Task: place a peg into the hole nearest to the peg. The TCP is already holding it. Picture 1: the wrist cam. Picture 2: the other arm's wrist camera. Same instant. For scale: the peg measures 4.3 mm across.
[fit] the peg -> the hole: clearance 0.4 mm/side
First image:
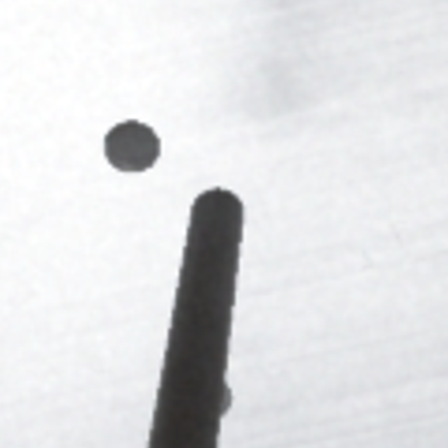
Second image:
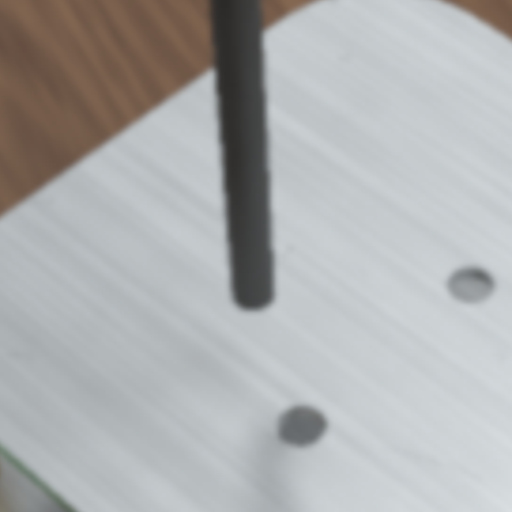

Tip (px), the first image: [218, 210]
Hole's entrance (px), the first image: [131, 147]
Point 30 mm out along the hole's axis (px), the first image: [90, 331]
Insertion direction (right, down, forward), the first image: [0.00, -0.25, 0.97]
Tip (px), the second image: [253, 296]
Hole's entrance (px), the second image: [301, 425]
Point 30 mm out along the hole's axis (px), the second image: [286, 216]
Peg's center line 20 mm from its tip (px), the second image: [244, 148]
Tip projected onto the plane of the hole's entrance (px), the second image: [260, 372]
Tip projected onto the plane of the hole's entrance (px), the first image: [224, 147]
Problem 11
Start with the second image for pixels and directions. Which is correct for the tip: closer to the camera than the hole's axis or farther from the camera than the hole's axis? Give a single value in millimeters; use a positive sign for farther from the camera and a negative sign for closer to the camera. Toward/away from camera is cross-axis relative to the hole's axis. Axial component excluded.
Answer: 7.1
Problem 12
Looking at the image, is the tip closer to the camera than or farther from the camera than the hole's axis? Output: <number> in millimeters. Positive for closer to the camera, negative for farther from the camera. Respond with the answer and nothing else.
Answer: -7.1
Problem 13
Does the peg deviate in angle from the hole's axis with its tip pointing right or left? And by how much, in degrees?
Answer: 1° left
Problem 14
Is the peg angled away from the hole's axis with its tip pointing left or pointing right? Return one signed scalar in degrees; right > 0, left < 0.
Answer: -1
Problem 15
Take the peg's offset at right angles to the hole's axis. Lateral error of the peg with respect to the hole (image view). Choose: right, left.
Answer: Left
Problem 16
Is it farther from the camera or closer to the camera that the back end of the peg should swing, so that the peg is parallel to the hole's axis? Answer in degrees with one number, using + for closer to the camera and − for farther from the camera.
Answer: -1
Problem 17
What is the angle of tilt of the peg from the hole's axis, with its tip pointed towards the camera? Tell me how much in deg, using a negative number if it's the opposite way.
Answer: -1
